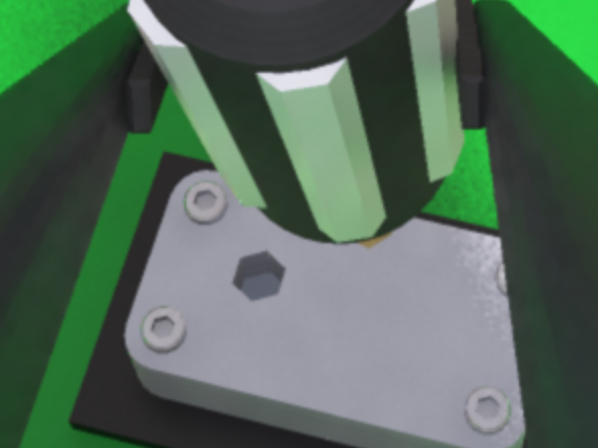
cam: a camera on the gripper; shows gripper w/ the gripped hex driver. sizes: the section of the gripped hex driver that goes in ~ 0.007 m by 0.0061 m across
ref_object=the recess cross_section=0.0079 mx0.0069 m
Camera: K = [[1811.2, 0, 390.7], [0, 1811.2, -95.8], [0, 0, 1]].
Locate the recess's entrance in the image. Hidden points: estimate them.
[259, 275]
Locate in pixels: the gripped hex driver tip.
[368, 221]
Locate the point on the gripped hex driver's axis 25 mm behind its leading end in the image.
[354, 171]
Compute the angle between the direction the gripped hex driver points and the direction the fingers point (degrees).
37
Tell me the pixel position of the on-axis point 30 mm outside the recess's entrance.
[243, 190]
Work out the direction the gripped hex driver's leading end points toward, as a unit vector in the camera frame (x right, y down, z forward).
[0.05, 0.39, 0.92]
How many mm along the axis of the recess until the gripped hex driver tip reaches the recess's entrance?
32.6 mm
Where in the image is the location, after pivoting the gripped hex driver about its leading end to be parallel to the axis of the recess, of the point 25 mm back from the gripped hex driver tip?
[364, 136]
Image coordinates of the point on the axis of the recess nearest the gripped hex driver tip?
[242, 182]
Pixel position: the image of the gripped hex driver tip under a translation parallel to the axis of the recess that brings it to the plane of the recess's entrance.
[372, 312]
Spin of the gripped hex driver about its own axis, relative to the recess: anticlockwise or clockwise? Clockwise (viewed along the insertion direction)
Anticlockwise
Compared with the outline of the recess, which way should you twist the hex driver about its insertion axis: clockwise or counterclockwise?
Twist it clockwise.
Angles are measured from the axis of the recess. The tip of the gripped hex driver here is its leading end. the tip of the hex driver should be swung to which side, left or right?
left
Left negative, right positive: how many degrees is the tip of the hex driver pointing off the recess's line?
4°
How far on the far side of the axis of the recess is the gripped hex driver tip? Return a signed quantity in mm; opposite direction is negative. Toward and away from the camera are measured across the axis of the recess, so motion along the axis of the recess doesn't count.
-7.5
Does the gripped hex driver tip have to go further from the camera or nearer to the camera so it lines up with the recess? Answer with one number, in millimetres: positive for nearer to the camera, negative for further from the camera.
-7.5
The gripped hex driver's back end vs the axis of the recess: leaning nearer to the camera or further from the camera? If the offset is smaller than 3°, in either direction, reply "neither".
Nearer
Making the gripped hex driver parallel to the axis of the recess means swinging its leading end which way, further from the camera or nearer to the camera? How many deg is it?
9° nearer
